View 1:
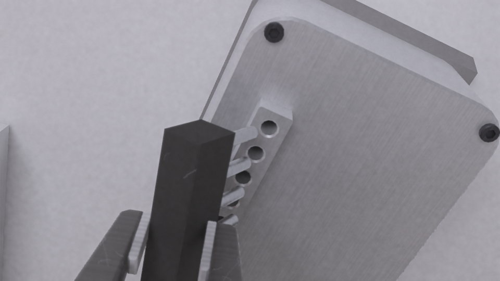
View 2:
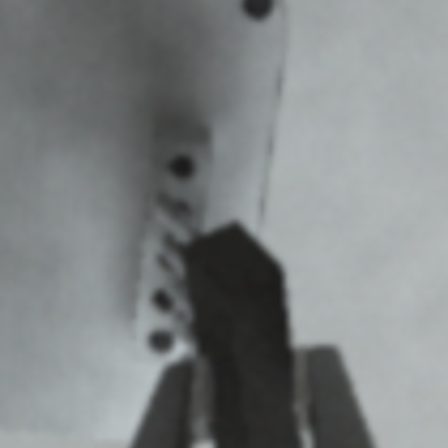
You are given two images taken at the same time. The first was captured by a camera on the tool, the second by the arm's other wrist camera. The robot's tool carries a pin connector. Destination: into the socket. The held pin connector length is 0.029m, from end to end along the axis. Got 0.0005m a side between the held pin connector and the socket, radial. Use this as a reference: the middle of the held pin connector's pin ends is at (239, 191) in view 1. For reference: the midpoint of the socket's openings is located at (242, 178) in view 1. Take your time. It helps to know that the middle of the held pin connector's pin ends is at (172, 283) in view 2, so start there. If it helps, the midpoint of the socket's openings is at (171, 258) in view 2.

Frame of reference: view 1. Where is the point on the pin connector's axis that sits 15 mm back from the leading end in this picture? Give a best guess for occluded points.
(204, 209)
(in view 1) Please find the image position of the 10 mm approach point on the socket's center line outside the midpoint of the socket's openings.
(239, 198)
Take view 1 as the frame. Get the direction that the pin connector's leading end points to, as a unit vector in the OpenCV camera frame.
[0.50, -0.18, 0.85]
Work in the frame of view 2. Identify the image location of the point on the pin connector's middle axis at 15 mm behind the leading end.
(220, 339)
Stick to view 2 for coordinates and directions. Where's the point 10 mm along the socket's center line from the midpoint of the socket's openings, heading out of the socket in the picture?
(168, 294)
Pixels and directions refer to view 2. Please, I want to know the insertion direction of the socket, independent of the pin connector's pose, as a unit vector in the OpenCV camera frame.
[-0.01, -0.40, 0.92]
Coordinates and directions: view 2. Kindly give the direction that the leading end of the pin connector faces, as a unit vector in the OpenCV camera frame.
[-0.50, -0.40, 0.77]
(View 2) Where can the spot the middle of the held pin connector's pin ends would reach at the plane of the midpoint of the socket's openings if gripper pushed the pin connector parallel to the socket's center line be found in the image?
(173, 258)
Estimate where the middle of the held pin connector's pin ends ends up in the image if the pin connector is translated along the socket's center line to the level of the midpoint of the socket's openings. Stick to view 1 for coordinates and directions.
(241, 177)
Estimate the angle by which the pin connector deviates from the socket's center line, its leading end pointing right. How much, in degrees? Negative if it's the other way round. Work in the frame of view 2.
-30
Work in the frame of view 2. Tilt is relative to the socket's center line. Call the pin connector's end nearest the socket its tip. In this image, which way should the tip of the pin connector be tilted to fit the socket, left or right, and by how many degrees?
Right, 30 degrees
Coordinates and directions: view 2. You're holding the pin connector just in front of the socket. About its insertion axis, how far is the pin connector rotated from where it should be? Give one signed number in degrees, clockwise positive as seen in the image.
-15°
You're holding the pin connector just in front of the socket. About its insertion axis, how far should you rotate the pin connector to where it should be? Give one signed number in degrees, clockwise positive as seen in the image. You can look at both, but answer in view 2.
+15°
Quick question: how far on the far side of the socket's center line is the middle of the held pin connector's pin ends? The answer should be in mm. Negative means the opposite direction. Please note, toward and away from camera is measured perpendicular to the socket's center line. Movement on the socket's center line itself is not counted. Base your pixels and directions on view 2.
0.0
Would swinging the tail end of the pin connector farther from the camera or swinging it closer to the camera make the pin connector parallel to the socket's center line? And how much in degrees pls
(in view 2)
2 degrees closer
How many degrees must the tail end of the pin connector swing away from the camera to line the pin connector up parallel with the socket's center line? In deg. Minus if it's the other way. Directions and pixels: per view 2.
-2
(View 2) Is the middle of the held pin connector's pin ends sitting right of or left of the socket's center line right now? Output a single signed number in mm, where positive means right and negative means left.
0.4
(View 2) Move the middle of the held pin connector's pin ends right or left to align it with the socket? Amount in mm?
0.4 mm left
